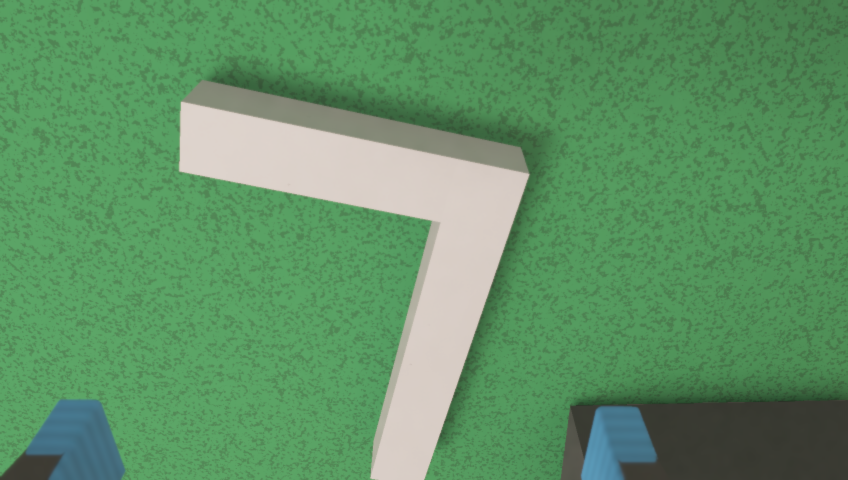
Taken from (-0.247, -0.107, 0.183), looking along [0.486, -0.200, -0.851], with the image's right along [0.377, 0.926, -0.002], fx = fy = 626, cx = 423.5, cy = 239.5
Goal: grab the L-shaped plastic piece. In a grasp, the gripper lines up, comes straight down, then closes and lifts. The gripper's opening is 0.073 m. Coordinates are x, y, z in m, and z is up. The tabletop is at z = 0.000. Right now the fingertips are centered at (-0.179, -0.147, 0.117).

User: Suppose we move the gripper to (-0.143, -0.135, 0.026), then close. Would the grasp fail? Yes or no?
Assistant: Yes
